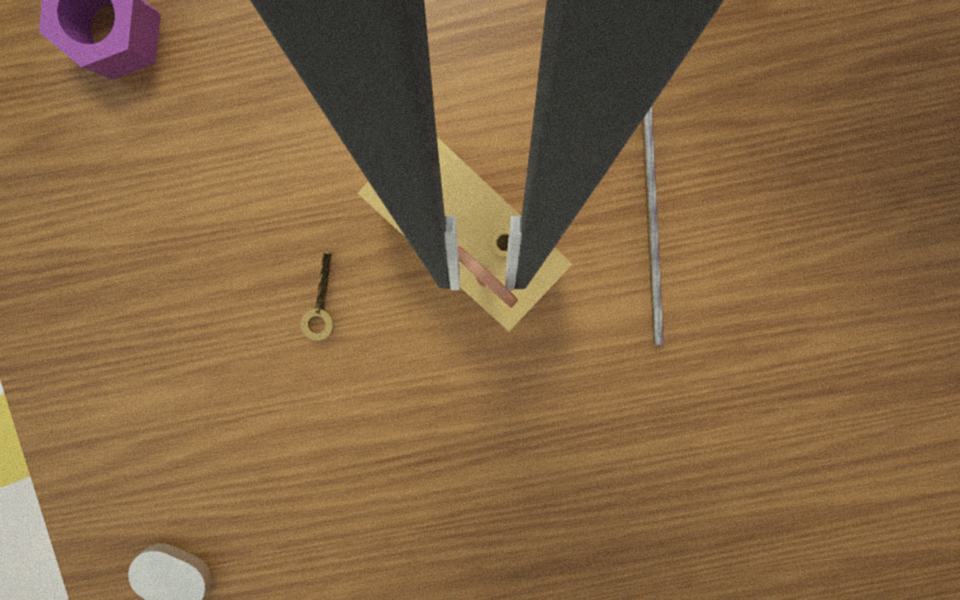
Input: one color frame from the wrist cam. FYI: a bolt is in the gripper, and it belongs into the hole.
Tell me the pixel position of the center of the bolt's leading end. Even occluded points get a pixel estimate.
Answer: (484, 278)
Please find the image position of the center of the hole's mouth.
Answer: (505, 243)
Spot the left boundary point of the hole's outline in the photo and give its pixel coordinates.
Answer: (496, 243)
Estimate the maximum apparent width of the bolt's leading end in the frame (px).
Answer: 15 px
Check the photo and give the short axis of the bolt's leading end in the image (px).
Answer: 15 px
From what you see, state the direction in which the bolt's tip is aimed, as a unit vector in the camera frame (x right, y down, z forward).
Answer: [0.01, -0.02, 1.00]
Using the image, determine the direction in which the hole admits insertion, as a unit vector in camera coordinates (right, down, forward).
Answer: [0.01, -0.12, 0.99]
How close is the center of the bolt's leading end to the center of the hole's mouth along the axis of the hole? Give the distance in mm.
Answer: Can't tell exactly when looking along the axis: probably 0 to 6 mm. A side view would settle it.
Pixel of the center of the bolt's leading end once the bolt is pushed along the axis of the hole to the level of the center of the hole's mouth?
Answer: (484, 278)
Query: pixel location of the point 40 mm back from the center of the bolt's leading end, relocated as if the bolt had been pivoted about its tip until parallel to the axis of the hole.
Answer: (485, 292)
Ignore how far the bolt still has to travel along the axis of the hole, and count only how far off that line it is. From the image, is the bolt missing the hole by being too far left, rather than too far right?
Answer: Yes
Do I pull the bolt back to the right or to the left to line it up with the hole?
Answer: right
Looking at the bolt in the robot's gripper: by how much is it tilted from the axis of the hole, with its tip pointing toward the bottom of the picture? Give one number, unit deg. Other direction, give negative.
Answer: 6
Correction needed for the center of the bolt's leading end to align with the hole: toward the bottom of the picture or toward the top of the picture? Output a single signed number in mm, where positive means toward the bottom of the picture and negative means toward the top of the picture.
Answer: -12
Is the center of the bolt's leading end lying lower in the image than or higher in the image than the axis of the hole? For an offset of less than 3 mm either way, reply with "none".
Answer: lower
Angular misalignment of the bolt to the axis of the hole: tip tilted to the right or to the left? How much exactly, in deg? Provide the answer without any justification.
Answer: 0°
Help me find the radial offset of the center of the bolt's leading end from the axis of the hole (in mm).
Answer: 13 mm
